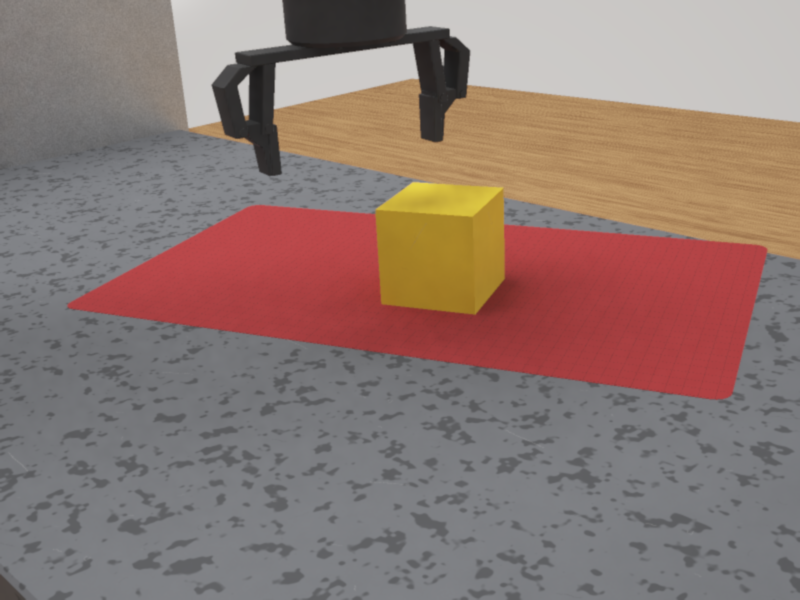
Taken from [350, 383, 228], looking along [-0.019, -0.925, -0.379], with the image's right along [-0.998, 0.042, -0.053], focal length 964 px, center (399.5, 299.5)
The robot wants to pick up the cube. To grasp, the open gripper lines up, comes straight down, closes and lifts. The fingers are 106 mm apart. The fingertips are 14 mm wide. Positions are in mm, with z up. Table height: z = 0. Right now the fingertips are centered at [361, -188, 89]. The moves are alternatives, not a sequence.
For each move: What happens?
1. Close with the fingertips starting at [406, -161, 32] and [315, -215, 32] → A finger hits the cube on the way in.
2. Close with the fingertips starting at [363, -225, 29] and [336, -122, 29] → It slips out as the fingers close.
